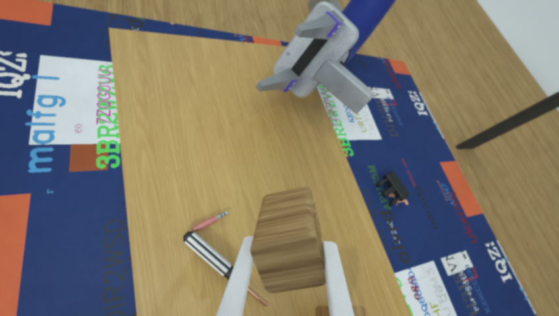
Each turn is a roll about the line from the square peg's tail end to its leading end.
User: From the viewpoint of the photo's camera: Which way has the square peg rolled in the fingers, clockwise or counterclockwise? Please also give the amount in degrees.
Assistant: counterclockwise, 17°

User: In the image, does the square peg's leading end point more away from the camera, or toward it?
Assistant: away
